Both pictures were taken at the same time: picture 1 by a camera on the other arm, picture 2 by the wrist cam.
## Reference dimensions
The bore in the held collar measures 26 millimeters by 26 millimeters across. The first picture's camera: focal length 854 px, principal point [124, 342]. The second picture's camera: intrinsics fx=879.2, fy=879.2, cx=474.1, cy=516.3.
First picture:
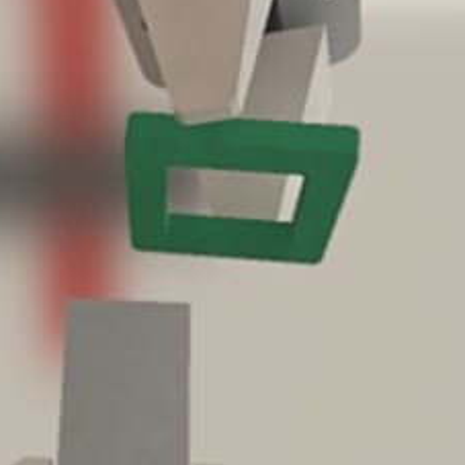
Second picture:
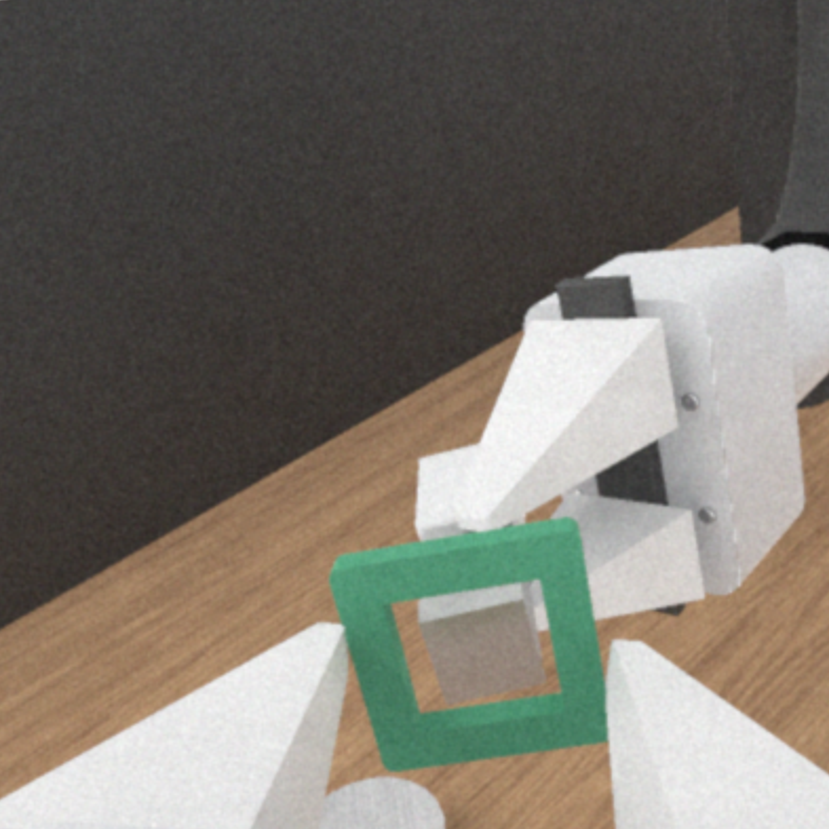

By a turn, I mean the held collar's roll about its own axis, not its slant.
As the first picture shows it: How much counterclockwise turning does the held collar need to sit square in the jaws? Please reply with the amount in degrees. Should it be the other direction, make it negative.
+14
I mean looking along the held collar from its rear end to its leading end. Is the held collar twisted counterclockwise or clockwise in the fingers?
counterclockwise
